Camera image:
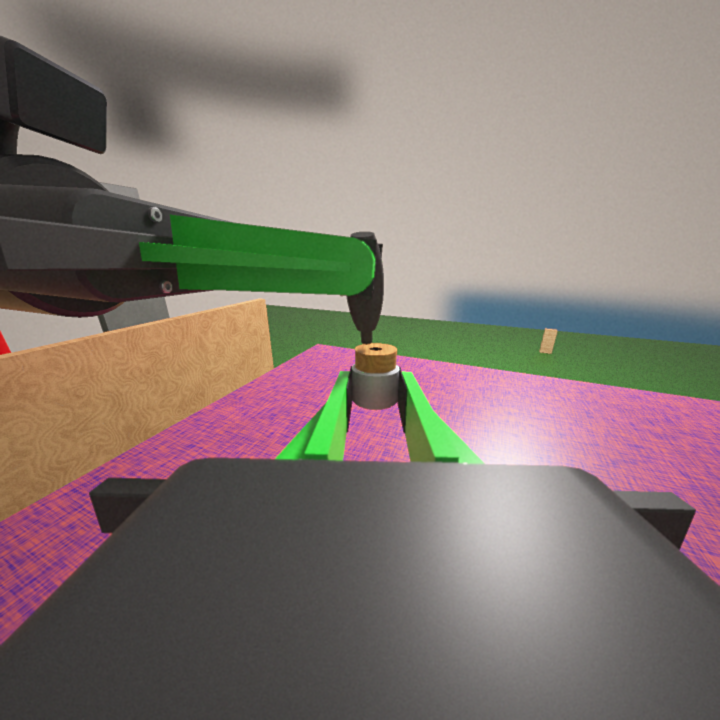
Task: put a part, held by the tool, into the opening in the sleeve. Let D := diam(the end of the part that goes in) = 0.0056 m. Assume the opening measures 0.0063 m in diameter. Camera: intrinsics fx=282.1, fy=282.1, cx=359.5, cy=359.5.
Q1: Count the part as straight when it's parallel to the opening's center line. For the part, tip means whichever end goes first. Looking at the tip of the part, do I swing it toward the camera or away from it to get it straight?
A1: Toward

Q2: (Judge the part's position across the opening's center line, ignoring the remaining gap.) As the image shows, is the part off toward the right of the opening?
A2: No

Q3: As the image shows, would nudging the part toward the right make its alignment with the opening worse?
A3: No

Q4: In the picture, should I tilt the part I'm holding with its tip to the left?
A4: Yes
